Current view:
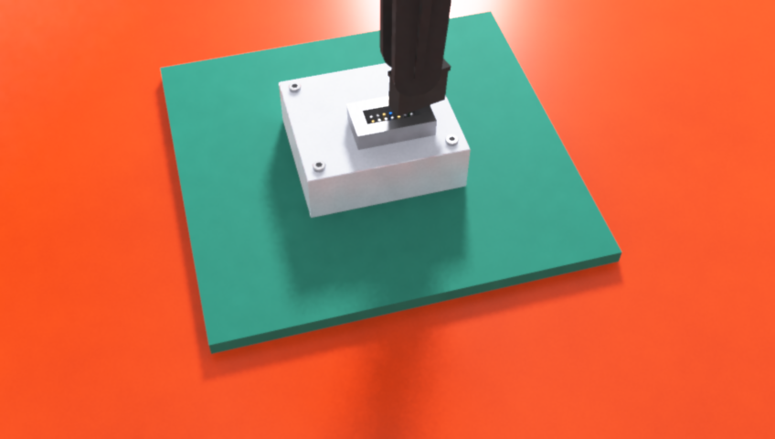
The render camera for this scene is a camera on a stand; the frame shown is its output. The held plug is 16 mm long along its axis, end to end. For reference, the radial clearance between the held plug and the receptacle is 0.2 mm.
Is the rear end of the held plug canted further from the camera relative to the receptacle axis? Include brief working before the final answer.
If it were straight, the held plug would be seen about 46° from end-on
It's seen about 49° from end-on
Its rear end leans 49 - 46 = 3° further from the camera, so its leading end points nearer to the camera
=> Yes
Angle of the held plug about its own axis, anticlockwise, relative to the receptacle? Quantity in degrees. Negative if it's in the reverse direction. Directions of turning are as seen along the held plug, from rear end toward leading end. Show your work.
Across its leading end, its midline runs from (392, 111) to (439, 94)
Matched to the receptacle, that would run from (390, 106) to (442, 98)
So it's rolled about 14° anticlockwise
=> +14
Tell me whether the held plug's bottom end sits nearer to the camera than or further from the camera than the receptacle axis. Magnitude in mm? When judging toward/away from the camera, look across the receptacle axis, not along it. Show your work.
Leading end at (416, 102), receptacle at (391, 112)
Gap along the axis ≈ 1.7 mm
Pushed straight in, it lands at (416, 105)
Its miss has a component of 7.1 px further from the camera
Scale that way ≈ 1.86 px/mm
Offset = 7.1 / 1.86 = 3.8 mm
=> 3.8 mm further
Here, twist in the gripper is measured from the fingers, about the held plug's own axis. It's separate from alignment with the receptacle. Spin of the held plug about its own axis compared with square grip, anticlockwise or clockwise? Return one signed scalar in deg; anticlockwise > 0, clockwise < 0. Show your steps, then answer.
Across its leading end, its midline runs from (392, 111) to (439, 94)
Square in the fingers, that would run from (390, 106) to (442, 98)
So it's rolled about 14° anticlockwise
=> +14
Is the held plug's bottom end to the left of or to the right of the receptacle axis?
Right
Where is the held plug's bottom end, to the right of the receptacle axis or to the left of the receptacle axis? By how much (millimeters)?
9.3 mm right
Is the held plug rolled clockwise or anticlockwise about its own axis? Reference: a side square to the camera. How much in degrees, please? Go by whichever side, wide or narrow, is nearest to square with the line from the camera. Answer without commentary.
34 degrees anticlockwise
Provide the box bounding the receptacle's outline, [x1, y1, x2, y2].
[361, 100, 421, 124]
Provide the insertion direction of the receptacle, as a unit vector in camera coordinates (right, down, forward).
[-0.01, 0.63, 0.78]
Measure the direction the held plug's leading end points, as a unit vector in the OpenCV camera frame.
[-0.04, 0.66, 0.75]
